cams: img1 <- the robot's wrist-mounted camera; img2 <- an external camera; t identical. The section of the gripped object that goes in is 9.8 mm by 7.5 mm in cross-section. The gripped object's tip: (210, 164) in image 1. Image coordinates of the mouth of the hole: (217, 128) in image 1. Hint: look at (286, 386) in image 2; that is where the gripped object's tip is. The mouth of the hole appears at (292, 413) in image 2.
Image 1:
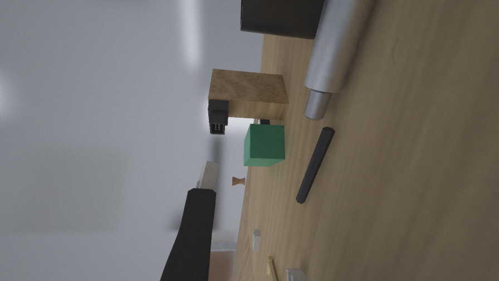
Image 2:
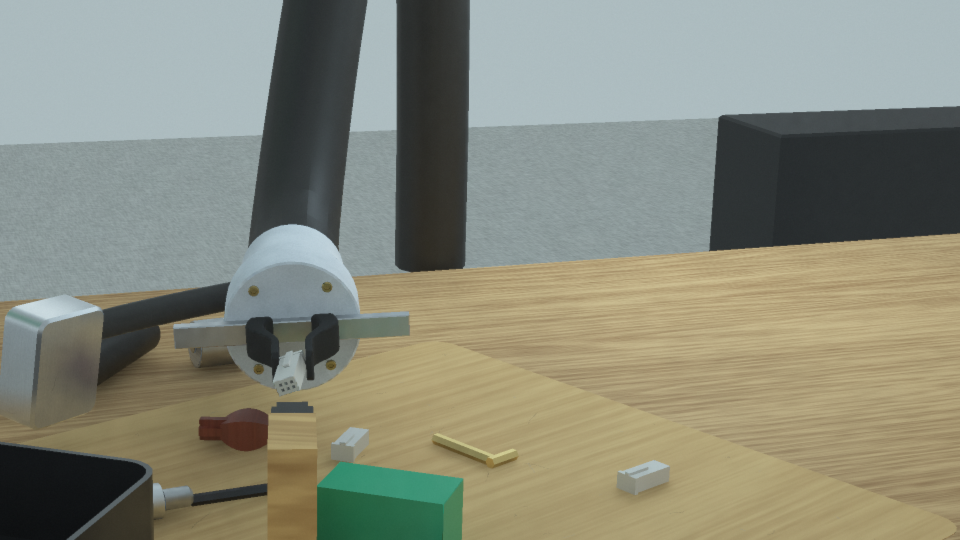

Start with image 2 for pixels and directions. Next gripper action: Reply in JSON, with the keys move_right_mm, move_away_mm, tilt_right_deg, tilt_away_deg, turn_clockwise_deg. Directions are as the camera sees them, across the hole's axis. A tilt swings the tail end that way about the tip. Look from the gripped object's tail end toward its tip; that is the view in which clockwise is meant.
{"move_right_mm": 2.5, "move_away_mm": 1.5, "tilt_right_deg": -7, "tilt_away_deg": 8, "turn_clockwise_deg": -22}

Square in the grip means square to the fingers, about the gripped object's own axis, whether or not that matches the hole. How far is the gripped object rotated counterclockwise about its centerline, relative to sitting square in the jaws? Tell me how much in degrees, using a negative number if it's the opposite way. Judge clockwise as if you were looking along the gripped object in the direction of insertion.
-19
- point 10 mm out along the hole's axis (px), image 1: (216, 140)
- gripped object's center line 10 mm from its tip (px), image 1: (206, 180)
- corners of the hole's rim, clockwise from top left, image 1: (211, 123), (222, 124), (222, 133), (211, 133)
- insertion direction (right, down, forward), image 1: [-0.03, -0.80, 0.60]
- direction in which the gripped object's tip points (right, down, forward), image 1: [0.11, -0.86, 0.50]
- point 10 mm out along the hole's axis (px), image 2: (292, 405)
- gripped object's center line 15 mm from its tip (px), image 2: (290, 370)
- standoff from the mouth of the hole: 30 mm
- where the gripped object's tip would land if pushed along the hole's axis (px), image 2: (286, 410)
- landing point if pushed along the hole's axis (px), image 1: (215, 126)
